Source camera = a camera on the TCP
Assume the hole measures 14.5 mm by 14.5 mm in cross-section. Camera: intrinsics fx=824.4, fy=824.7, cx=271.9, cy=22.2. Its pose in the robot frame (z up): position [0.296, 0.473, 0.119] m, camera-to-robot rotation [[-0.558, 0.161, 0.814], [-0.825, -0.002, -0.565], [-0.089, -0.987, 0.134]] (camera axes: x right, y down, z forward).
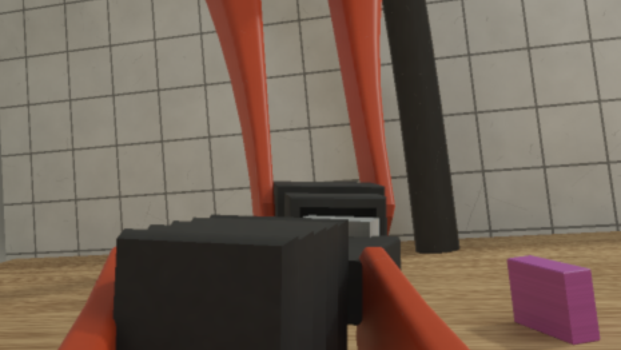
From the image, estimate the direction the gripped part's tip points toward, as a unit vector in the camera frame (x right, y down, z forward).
[0.28, 0.16, 0.95]
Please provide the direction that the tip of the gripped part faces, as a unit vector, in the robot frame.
[0.64, -0.76, -0.06]
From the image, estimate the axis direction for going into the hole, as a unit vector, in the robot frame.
[0.87, -0.49, 0.00]
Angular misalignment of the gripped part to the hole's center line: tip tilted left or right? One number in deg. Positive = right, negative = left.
21
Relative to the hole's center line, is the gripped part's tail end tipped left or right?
left
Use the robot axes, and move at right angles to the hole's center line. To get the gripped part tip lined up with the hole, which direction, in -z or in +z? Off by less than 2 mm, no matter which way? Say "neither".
neither
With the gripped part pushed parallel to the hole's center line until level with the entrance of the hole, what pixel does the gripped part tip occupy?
(341, 250)
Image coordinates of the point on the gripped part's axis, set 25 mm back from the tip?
(312, 269)
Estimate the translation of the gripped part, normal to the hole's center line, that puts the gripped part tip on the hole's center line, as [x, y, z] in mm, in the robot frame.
[0.2, 0.4, 0.6]
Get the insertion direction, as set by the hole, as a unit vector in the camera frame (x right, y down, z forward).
[-0.09, 0.14, 0.99]
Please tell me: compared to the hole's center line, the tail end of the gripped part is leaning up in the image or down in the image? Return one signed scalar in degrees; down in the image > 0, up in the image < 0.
-2
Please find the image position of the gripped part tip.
(344, 253)
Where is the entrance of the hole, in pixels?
(338, 247)
